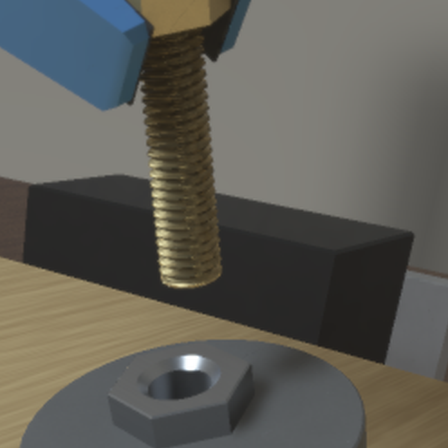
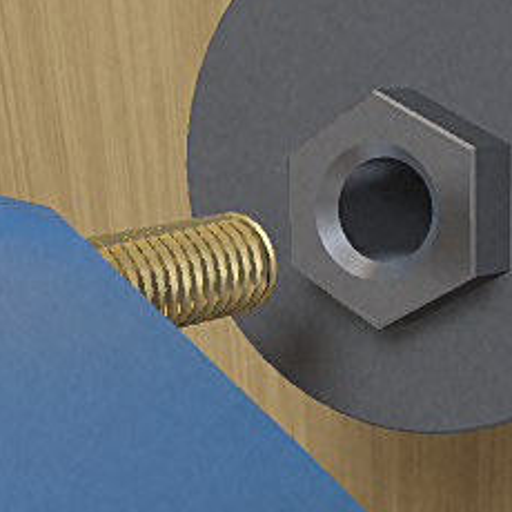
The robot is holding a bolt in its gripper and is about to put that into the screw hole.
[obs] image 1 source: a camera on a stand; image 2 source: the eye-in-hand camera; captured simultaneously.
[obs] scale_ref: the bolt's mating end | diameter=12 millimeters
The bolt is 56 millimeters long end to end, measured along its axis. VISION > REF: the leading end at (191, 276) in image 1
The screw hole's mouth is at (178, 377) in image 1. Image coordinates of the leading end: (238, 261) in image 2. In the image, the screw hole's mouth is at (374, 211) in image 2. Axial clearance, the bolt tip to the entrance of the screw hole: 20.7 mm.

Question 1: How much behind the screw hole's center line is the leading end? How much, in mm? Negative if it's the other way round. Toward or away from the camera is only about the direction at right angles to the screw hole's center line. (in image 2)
+4.6
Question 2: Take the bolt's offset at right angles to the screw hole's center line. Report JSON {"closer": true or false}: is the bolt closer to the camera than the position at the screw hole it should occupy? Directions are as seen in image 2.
{"closer": false}
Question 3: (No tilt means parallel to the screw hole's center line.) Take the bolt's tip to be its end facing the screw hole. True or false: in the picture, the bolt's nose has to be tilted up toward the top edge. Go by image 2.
False
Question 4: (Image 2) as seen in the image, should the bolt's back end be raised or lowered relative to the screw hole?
it should be raised.
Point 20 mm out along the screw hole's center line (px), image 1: (164, 289)
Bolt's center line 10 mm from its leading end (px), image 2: (178, 274)
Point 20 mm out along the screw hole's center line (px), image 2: (269, 224)
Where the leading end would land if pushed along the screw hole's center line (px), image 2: (346, 245)
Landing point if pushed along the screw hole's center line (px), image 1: (204, 367)
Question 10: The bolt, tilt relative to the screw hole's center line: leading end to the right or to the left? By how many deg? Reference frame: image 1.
2.6° left
